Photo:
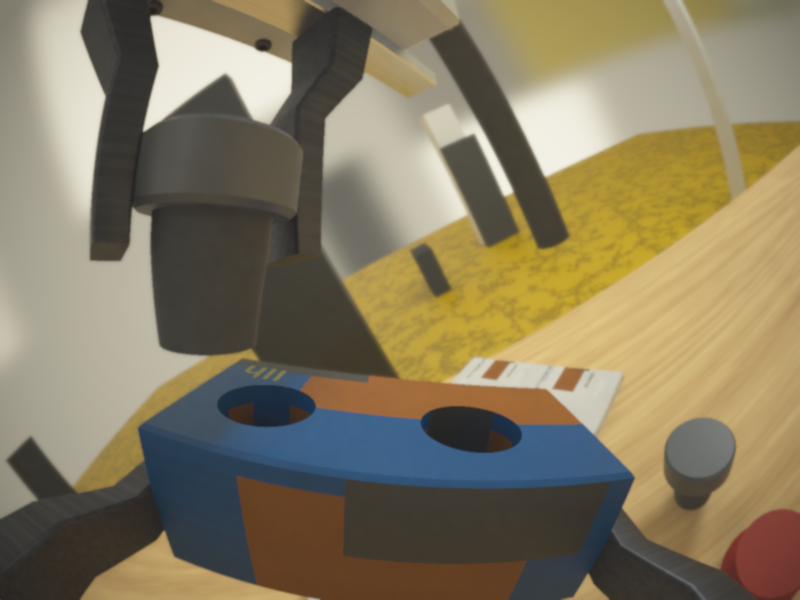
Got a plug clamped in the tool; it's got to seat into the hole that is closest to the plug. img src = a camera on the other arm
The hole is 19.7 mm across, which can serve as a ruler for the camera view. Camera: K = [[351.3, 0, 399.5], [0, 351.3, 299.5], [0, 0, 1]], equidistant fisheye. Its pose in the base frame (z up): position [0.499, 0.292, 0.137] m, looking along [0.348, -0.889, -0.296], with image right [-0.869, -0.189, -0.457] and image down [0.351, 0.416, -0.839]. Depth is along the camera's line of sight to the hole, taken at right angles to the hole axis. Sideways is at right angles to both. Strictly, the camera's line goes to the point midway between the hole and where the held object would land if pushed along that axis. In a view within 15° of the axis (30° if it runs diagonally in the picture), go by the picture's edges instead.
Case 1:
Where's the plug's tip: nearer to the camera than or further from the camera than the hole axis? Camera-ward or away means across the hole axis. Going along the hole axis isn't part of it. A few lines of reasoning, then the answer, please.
Tip at (207, 342), hole at (266, 403)
Gap along the axis ≈ 14.6 mm
Pushed straight in, it lands at (212, 426)
Its miss has a component of 22.0 px nearer to the camera
Scale that way ≈ 2.44 px/mm
Offset = 22.0 / 2.44 = 9.0 mm
Answer: nearer

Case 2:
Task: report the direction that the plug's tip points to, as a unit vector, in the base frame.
[0.44, 0.35, -0.83]

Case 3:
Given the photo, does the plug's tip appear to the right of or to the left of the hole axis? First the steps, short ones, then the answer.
Tip at (207, 342), hole at (266, 403)
Gap along the axis ≈ 14.6 mm
Pushed straight in, it lands at (212, 426)
Its miss has a component of 55.1 px to the left
Scale that way ≈ 5.35 px/mm
Offset = 55.1 / 5.35 = 10.3 mm
Answer: left

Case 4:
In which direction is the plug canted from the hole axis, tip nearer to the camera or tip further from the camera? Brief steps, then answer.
If it were straight, the plug would be seen about 75° from end-on
It's seen about 77° from end-on
Its tail end leans 77 - 75 = 2° further from the camera, so its tip points nearer to the camera
Answer: nearer

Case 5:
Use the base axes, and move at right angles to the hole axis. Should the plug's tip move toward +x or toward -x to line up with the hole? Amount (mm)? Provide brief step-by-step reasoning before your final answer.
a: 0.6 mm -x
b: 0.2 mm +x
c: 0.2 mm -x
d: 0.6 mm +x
Move to the right ≈ 10.3 mm, along [-0.61, -0.55, -0.57]
Move further from the camera ≈ 9.0 mm, along [0.63, -0.77, 0.06]
x: 10.3 × -0.61 + 9.0 × 0.63 = -0.6 mm
Answer: a

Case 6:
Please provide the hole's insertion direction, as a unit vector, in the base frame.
[0.47, 0.32, -0.82]

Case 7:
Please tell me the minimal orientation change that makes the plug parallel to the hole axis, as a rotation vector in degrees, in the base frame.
[-1, -2, -1]
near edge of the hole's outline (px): (271, 427)
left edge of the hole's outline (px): (217, 403)
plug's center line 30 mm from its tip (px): (220, 150)
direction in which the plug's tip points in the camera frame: [-0.07, 0.99, 0.09]
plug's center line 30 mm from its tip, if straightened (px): (222, 148)
